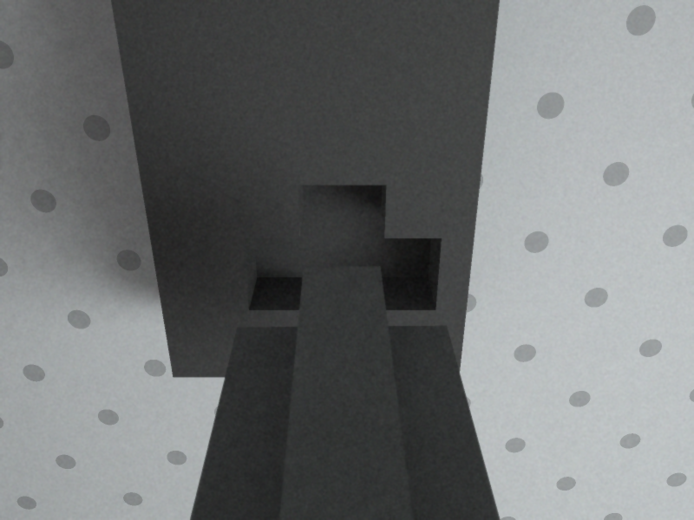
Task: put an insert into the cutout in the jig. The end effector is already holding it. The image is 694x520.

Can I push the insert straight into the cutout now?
Yes. It's lined up and straight, so slide it straight in.
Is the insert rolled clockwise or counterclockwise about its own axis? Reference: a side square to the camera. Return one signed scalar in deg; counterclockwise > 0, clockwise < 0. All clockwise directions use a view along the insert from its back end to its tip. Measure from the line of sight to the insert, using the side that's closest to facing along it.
0
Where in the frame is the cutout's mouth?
(342, 275)
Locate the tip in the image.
(342, 353)
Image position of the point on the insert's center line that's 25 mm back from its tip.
(344, 481)
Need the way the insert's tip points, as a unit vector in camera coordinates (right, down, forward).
[-0.01, -0.47, 0.88]
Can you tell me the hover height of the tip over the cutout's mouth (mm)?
22 mm
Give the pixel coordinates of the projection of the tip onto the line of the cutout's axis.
(341, 347)
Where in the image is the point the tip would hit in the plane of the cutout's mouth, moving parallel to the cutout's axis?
(342, 280)
